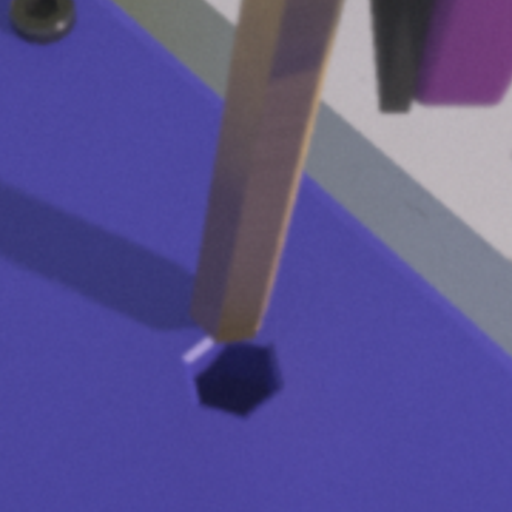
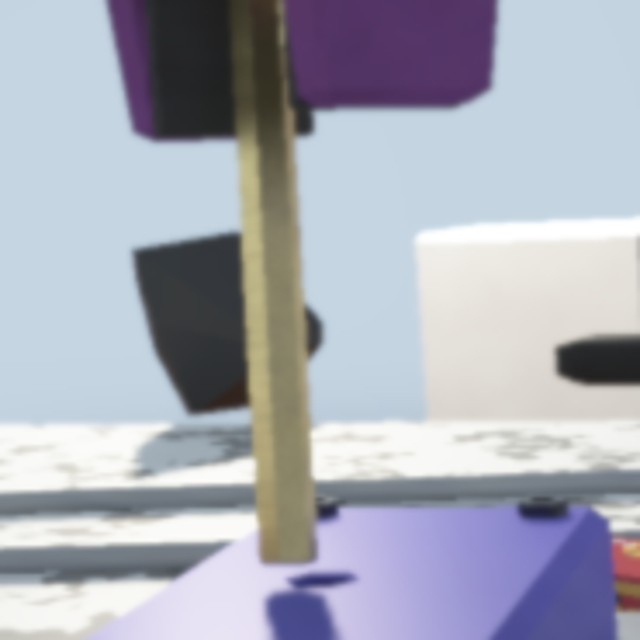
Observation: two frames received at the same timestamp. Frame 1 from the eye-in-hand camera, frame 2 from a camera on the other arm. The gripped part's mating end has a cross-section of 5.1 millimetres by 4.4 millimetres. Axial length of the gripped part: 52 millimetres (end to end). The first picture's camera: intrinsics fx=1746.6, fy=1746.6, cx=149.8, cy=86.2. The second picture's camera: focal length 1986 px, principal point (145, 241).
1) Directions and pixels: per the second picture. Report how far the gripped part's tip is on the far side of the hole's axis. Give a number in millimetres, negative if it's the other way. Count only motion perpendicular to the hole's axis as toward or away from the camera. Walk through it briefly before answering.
The second picture: tip at (288, 563), hole at (321, 579)
The first picture: tip at (228, 311), hole at (233, 372)
Let g be the gap along the axis, d the offset away from the second picture's camera, and s the offset to the right in the second picture
s ≈ -2.7 mm
In the second picture it looks 1.4 mm out along the axis: 0.98 g + 0.21 d = 1.4
In the first picture it looks -0.2 mm across the axis (right is positive): 0.84 d - 0.55 s = -0.2
Solving: g = 1.9 mm, d = -2.0 mm
=> -2.0
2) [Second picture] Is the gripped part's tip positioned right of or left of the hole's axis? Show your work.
Tip at (288, 563), hole at (321, 579)
Gap along the axis ≈ 1.9 mm
Pushed straight in, it lands at (290, 586)
Its miss has a component of 31.9 px left
Scale that way ≈ 11.99 px/mm
Offset = 31.9 / 11.99 = 2.7 mm
=> left
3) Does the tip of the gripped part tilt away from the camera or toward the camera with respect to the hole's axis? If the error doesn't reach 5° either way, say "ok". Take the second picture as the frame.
toward
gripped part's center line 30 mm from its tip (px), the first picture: (281, 55)
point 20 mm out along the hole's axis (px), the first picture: (227, 201)
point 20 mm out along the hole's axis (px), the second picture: (306, 341)
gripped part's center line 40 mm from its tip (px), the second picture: (263, 86)
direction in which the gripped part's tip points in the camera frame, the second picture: [0.05, 0.99, -0.09]
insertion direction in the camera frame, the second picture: [0.07, 1.00, 0.04]
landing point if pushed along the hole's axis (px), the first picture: (228, 325)
